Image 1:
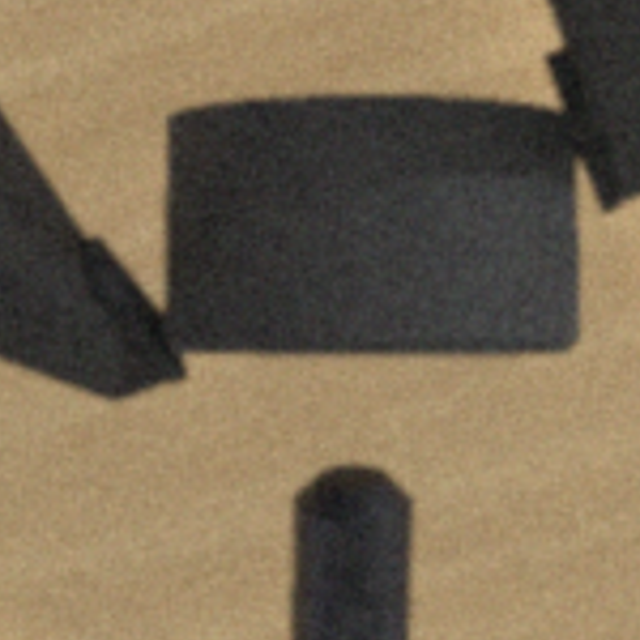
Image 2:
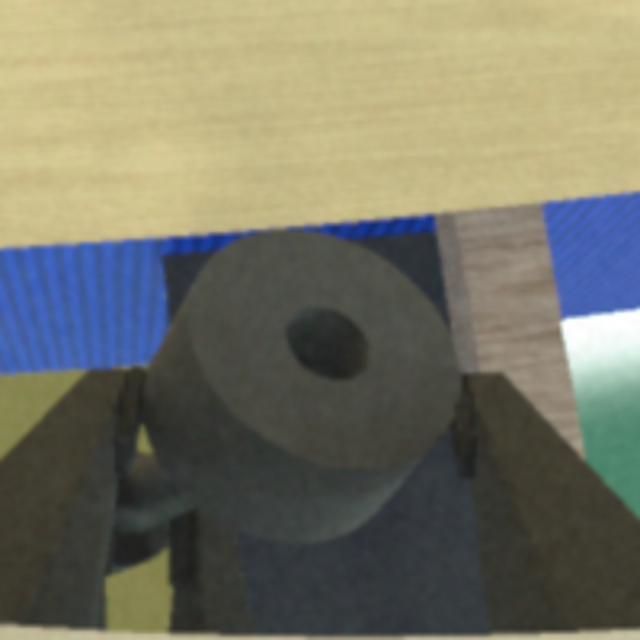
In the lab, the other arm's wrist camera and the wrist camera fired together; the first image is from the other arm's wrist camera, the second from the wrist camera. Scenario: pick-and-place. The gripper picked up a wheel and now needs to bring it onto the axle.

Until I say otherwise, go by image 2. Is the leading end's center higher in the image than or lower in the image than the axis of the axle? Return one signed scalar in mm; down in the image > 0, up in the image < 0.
0.0

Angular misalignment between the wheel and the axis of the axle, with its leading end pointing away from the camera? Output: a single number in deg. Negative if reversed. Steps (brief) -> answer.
Leading end at (268, 427)
10 mm back along its center line: (307, 373)
If it were straight, that would be at (310, 404)
The difference has a component of 15.2 px away from the camera
At about 9.46 px/mm, that's 15.2 / 9.46 = 1.6 mm
Its tail end leans asin(1.6 / 10) = 9° that way, so its leading end points toward the camera
=> -9

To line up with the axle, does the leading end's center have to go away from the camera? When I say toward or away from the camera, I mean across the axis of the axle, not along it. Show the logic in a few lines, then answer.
Image 2: leading end at (268, 427), axle at (228, 449)
Image 1: leading end at (371, 354), axle at (353, 476)
Let g be the gap along the axis, d the offset away from image 2's camera, and s the offset downward in image 2
s ≈ 0.0 mm
In image 2 it looks 4.6 mm out along the axis: 0.41 g + 0.91 d = 4.6
In image 1 it looks 7.9 mm out along the axis: 0.93 g + 0.2 d - 0.31 s = 7.9
Solving: g = 8.2 mm, d = 1.4 mm
=> no

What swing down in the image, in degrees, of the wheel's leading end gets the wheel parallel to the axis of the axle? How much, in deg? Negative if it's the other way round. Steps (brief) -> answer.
Leading end at (268, 427)
10 mm back along its center line: (307, 373)
If it were straight, that would be at (310, 404)
The difference has a component of 29.1 px up in the image
At about 10.59 px/mm, that's 29.1 / 10.59 = 2.7 mm
Its tail end leans asin(2.7 / 10) = 16° that way, so its leading end points down in the image
=> -16

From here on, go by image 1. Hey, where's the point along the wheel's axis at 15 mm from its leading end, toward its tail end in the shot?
(372, 123)

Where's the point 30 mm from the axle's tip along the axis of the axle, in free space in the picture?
(362, 22)

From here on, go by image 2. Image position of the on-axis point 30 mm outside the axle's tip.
(355, 379)

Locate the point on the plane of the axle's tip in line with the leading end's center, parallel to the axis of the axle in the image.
(238, 444)

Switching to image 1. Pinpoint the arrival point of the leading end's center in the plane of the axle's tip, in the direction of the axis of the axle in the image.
(369, 473)
